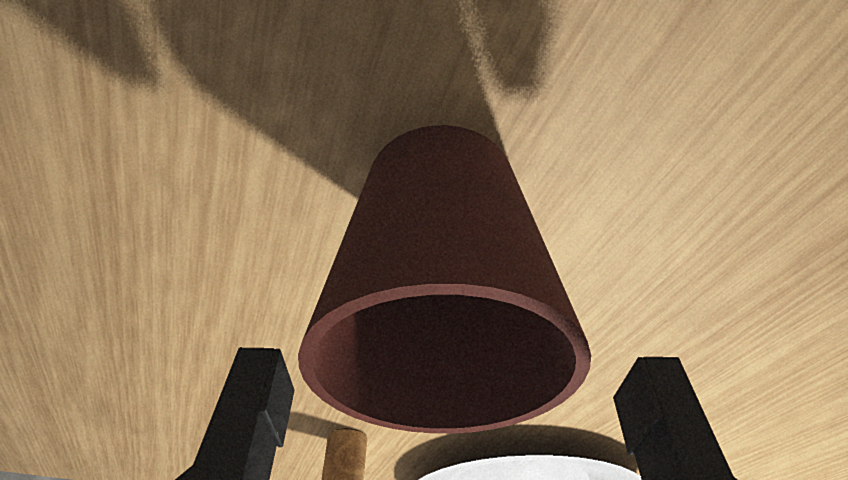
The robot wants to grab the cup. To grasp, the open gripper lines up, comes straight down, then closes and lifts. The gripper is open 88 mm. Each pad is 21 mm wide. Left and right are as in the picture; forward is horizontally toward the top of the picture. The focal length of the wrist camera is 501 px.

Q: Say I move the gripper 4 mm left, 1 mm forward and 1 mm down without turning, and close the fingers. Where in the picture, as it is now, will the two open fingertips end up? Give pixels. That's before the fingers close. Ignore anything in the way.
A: (273, 365) and (608, 372)

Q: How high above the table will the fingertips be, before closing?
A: 68 mm

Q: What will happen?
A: It's held firmly, and lifts cleanly.

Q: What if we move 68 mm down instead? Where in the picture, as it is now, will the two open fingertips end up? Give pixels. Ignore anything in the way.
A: (326, 197) and (573, 203)

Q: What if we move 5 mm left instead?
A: (269, 369) and (605, 377)

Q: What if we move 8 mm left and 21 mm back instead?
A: (276, 406) and (577, 413)
